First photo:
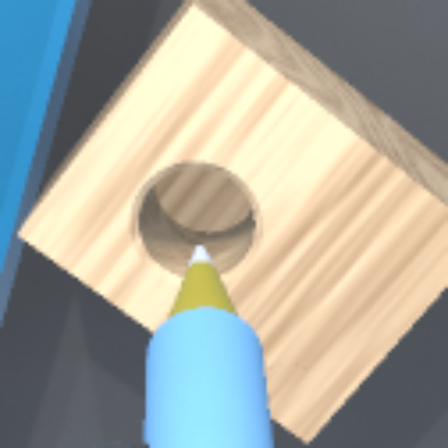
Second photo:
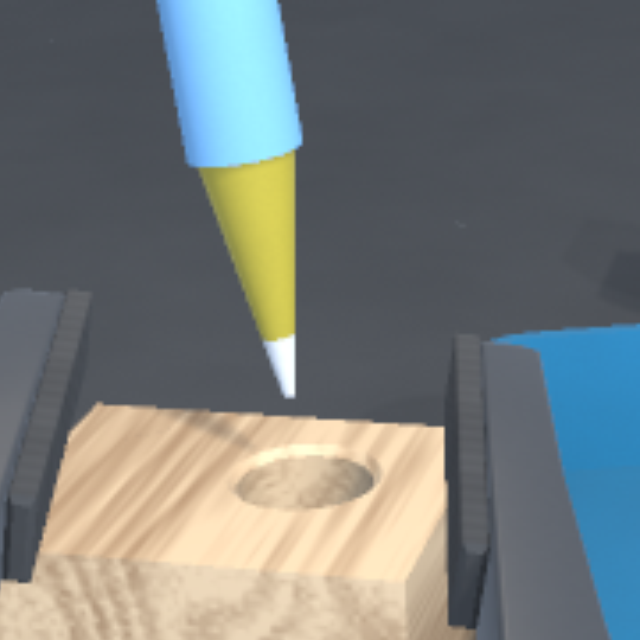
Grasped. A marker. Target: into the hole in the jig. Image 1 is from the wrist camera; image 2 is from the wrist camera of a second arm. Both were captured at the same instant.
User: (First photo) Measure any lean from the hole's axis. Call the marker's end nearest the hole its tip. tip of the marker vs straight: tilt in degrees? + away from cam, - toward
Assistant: -6°

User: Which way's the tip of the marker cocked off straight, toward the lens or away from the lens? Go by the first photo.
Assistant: Toward

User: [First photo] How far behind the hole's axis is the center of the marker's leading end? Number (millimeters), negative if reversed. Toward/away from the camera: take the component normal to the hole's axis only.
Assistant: -0.4

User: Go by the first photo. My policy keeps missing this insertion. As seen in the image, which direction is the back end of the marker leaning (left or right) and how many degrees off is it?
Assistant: Right, 6 degrees

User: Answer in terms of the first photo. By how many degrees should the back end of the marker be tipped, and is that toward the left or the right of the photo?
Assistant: 6°, toward the left.

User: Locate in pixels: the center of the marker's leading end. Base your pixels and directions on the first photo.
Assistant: [200, 250]

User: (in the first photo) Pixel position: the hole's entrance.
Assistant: [196, 226]

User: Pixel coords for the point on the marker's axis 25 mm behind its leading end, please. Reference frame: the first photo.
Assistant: [203, 328]

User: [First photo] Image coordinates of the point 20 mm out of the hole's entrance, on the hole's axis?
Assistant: [186, 267]

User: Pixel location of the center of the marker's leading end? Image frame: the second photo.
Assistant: [289, 395]

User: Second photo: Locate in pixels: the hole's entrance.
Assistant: [304, 475]

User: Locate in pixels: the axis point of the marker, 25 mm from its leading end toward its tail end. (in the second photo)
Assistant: [256, 214]

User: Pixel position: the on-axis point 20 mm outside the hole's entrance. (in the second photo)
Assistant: [296, 336]

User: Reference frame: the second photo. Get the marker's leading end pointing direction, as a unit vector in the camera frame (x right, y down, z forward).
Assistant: [0.16, 0.96, 0.21]

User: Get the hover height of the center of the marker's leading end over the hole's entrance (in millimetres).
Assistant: 12.0

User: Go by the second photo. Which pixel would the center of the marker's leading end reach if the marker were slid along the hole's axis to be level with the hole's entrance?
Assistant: [294, 478]

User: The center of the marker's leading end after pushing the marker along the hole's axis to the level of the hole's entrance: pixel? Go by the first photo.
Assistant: [205, 226]
